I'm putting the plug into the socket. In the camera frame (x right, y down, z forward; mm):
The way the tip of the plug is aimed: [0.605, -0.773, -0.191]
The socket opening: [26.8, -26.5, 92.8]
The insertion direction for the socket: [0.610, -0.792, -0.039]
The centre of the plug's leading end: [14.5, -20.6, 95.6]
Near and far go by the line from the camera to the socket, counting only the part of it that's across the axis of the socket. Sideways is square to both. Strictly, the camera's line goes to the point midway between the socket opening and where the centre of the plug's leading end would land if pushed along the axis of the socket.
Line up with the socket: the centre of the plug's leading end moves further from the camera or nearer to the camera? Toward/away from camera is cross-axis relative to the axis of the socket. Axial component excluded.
Nearer

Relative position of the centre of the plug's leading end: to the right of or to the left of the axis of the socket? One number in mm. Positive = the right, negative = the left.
-6.2

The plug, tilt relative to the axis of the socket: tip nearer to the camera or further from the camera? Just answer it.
Nearer

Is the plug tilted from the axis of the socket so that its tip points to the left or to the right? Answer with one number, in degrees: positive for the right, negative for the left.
0.7
